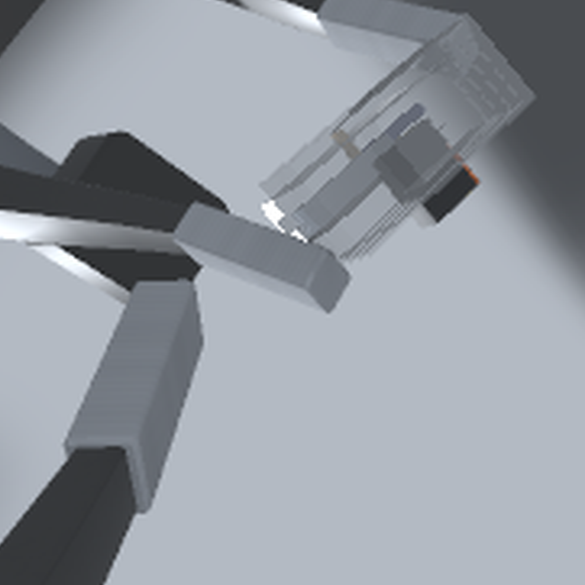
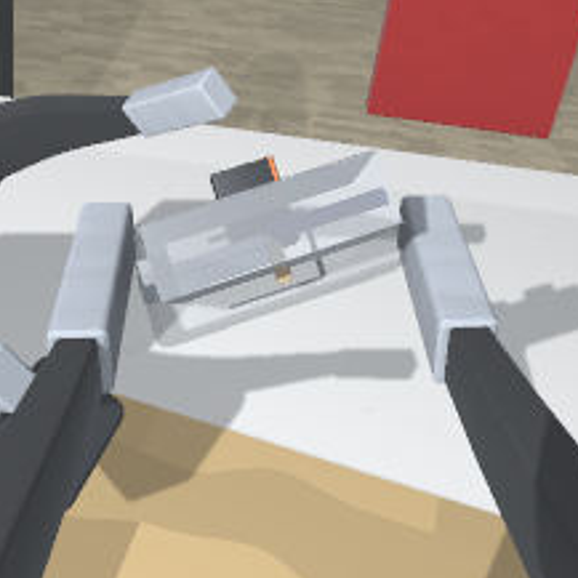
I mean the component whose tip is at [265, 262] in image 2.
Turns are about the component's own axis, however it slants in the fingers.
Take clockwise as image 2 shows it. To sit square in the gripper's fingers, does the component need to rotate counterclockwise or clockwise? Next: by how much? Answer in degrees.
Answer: 17° clockwise
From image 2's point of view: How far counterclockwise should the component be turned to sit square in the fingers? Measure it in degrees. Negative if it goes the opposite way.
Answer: -17
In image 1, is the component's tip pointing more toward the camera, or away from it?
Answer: Toward
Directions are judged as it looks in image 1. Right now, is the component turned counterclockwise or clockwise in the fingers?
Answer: Clockwise
